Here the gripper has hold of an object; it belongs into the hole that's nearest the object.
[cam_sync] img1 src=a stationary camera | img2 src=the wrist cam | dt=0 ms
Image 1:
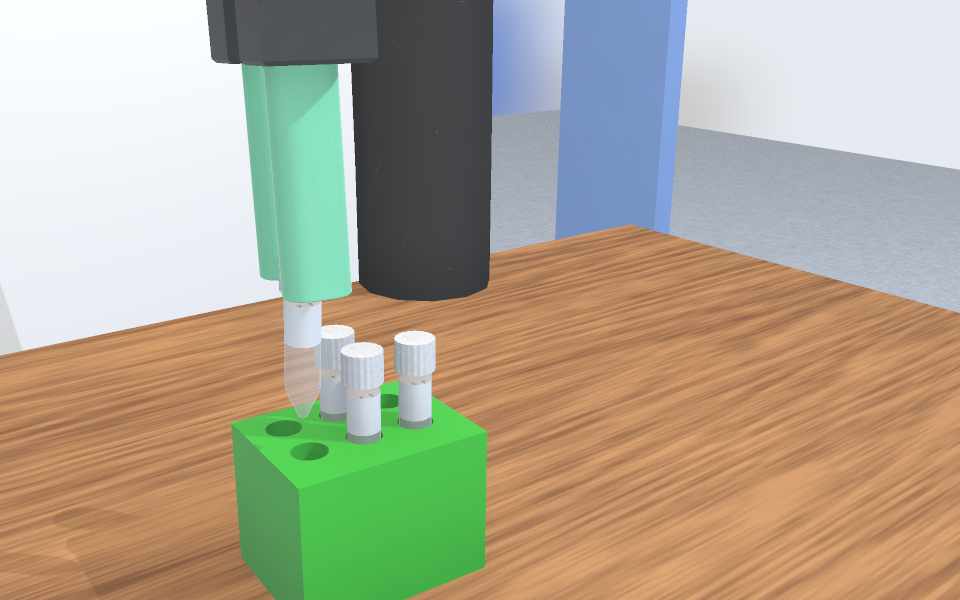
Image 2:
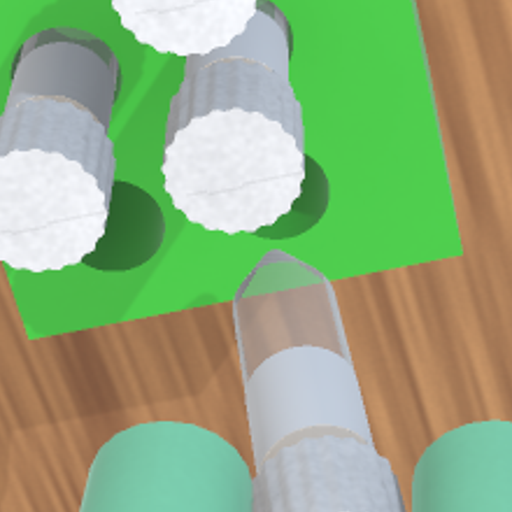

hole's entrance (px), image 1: (309, 451)
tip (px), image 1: (303, 416)
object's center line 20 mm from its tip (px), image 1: (302, 347)
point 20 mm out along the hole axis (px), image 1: (306, 381)
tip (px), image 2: (275, 260)
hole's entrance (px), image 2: (276, 193)
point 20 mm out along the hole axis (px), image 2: (277, 304)
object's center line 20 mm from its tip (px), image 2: (299, 380)
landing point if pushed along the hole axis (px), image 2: (274, 204)
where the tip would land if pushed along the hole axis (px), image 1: (304, 451)

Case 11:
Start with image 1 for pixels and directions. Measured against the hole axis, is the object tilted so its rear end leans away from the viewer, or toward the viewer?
toward

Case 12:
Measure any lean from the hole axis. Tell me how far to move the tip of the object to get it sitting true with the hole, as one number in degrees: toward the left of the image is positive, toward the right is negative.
-2°

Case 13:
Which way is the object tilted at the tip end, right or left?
Left

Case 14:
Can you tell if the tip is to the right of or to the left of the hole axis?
left
